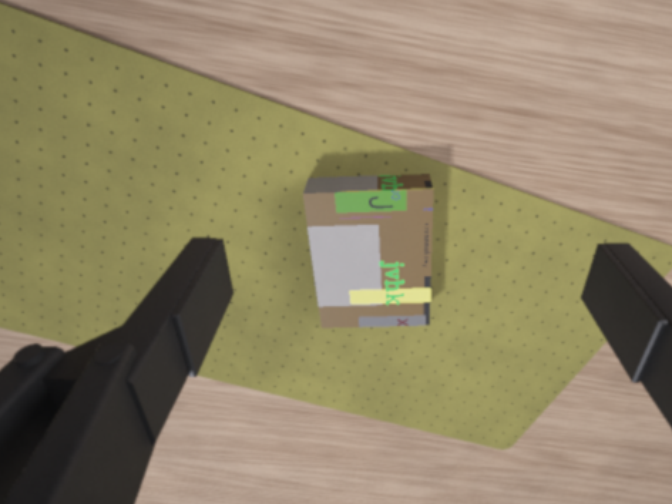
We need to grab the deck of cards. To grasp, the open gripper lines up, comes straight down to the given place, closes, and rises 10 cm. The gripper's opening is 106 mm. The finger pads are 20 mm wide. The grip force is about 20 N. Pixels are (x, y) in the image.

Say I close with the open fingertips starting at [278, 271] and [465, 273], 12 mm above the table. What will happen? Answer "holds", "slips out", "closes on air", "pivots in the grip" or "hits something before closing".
holds
